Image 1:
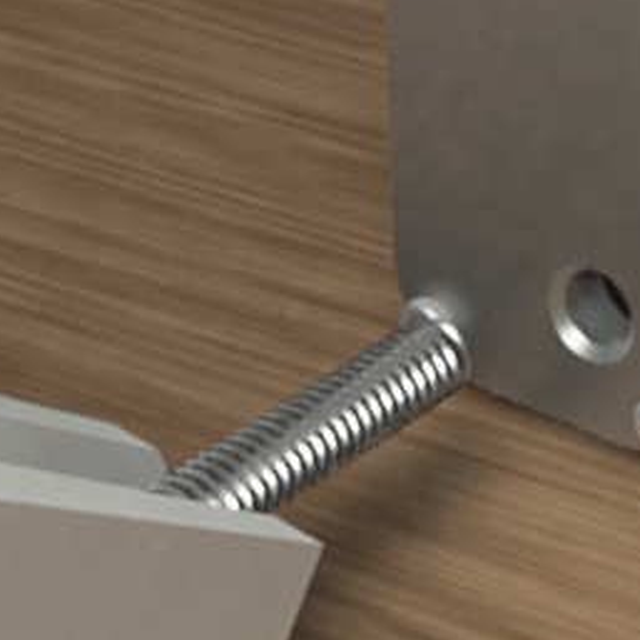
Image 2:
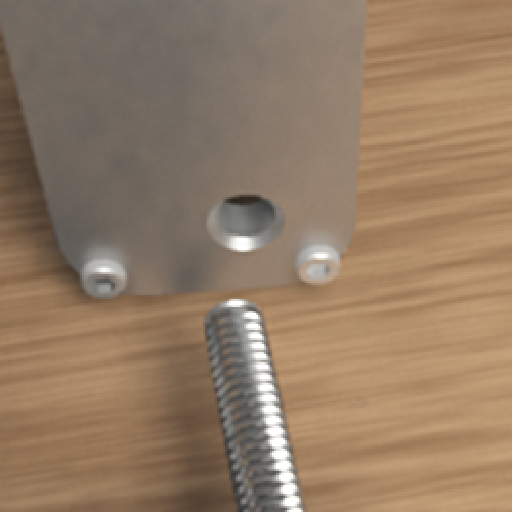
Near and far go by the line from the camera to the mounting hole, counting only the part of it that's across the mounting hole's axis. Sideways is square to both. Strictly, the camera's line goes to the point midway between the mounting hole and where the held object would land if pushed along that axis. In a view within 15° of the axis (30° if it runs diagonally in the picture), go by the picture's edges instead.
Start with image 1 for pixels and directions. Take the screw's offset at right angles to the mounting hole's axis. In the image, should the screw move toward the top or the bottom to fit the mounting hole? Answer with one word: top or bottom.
bottom
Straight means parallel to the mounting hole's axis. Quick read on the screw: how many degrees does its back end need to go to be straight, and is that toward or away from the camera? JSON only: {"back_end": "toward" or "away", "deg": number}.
{"back_end": "away", "deg": 6}
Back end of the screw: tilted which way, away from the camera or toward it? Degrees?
Toward the camera, 6°
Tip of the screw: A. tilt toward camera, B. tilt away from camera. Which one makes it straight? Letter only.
A
